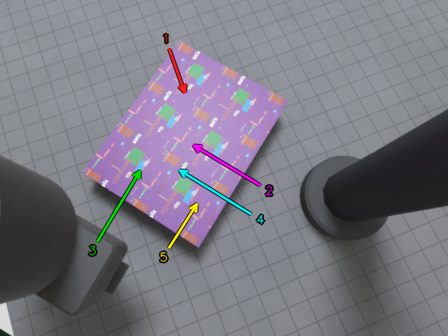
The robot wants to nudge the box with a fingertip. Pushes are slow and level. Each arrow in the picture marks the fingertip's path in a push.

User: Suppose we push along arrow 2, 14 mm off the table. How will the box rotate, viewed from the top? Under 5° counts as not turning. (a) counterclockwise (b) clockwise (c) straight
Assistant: c
